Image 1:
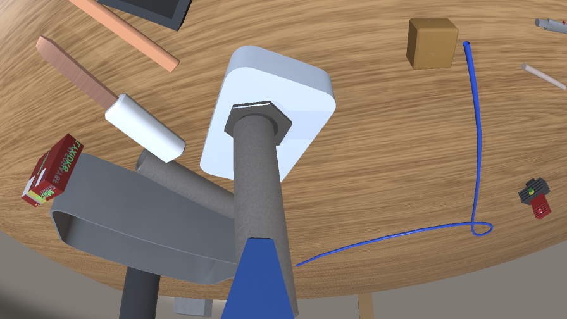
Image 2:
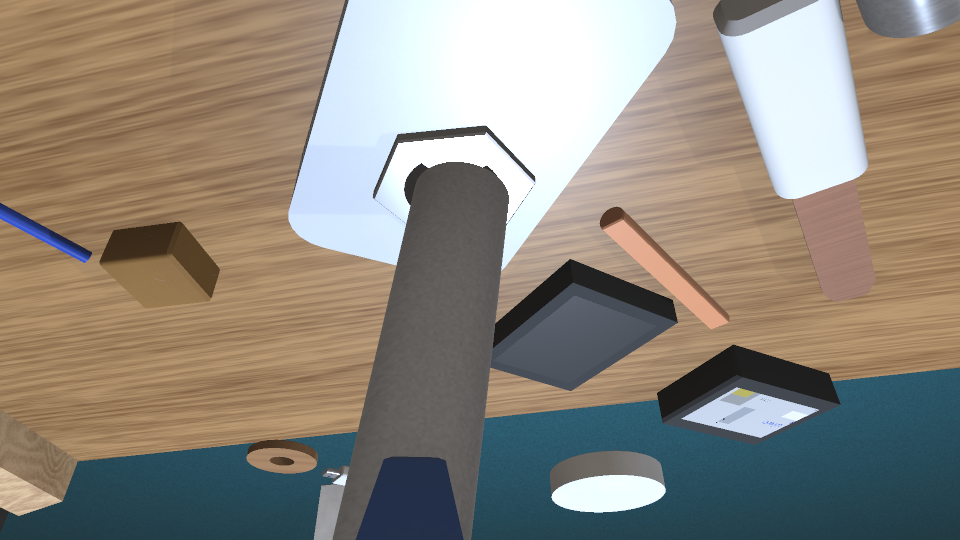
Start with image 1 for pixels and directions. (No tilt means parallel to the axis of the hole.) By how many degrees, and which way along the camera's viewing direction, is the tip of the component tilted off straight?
2° away from the camera

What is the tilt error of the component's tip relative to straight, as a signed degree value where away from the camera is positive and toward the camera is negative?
+2°

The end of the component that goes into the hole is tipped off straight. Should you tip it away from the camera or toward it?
toward

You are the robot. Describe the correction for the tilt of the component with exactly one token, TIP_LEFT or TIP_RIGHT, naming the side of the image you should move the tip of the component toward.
TIP_RIGHT

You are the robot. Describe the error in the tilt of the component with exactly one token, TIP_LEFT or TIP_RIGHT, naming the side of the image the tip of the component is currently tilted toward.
TIP_LEFT

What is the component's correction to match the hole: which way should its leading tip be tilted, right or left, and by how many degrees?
Right, 7 degrees

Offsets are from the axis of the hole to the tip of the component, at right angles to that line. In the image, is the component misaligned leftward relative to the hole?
Yes
